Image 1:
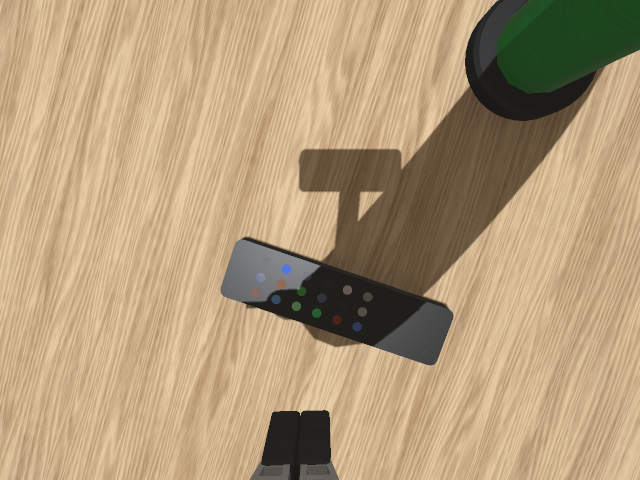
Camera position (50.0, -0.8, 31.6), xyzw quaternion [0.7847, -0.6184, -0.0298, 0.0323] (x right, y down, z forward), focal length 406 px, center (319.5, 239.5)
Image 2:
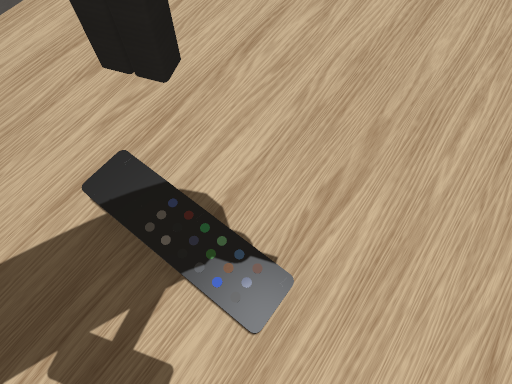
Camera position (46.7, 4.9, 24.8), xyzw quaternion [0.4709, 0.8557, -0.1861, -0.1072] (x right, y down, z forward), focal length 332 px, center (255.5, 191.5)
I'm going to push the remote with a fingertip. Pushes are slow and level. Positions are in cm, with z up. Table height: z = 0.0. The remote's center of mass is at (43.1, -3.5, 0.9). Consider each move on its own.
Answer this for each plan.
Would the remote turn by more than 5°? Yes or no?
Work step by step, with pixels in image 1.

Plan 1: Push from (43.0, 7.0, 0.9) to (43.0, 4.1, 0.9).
Center of mass: (336, 300)
Path: (202, 269) to (239, 278)
The line of the push goes through the center of mass.
That leaves almost no lever to turn it.
Answer: No

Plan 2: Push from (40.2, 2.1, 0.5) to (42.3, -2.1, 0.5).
Center of mass: (336, 300)
Path: (257, 318) to (316, 304)
The line of the push goes through the center of mass.
The fingertip meets that side 57° from head-on, so it slides along it, and the force ends up left of the center of mass.
That turns it clockwise.
Answer: Yes
